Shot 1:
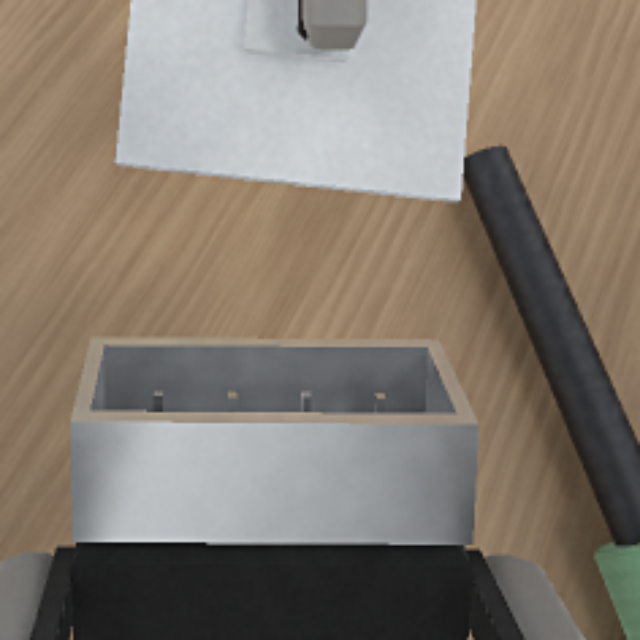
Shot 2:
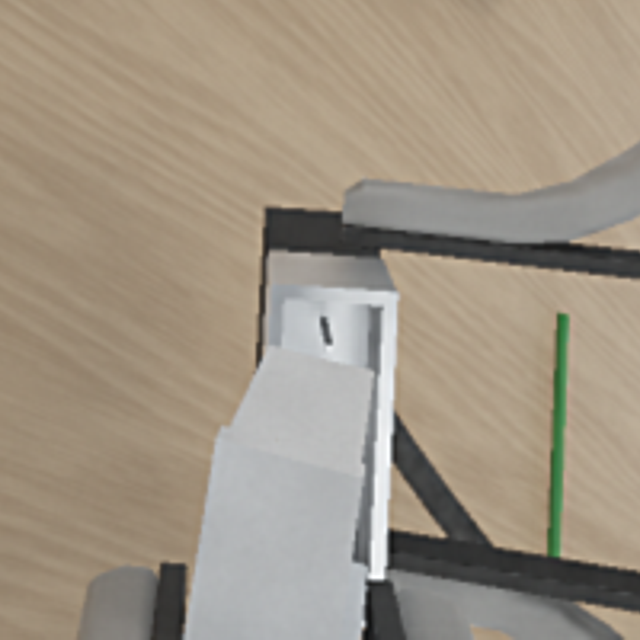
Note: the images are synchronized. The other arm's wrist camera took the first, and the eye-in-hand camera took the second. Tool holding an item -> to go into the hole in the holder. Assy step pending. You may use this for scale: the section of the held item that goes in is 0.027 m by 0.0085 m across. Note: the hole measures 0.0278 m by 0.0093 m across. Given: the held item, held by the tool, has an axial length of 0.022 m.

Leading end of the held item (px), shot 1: [285, 175]
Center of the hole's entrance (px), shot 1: [269, 377]
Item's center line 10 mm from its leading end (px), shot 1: [295, 55]
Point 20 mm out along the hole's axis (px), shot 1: [274, 137]
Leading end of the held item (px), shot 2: [294, 534]
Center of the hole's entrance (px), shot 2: [325, 454]
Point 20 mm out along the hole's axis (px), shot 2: [348, 590]
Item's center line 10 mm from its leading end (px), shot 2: [277, 602]
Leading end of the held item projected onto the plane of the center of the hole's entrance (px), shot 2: [285, 437]
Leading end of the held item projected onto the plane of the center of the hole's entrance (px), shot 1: [281, 351]
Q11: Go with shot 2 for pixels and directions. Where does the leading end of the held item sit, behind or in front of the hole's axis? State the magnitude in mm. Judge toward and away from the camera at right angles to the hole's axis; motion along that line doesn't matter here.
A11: 2.0 mm in front
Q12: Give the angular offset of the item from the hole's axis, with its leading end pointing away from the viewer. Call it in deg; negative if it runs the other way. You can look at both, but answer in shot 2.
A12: +7
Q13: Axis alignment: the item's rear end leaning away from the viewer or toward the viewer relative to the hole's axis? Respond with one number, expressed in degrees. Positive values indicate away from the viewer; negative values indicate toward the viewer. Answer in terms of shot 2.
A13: -7
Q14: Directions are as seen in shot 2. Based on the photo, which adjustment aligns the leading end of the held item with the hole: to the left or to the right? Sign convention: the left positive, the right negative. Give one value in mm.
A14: -3.5
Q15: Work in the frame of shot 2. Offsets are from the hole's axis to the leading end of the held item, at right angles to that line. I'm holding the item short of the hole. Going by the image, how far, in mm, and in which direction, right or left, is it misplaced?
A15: 3.5 mm, left
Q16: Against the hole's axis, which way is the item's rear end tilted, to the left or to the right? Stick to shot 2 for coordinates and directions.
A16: Left
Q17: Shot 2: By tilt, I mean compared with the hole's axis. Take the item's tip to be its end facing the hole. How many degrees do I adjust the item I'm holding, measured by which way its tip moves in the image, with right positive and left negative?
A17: -9°
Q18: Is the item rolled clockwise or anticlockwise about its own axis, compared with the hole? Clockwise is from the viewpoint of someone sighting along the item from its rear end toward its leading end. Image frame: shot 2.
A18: Clockwise
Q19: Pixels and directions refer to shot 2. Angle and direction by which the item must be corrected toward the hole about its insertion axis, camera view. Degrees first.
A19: 6° counterclockwise
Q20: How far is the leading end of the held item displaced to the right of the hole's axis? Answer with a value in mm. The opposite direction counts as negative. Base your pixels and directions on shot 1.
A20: +1.0
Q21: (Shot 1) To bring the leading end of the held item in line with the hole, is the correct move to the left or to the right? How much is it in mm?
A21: 1.0 mm left
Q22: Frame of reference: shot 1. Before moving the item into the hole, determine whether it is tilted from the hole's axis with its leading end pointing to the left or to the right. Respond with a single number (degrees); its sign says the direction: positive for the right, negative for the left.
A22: -4
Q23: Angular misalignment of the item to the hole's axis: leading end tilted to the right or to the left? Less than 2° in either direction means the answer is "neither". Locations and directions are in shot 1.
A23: Left
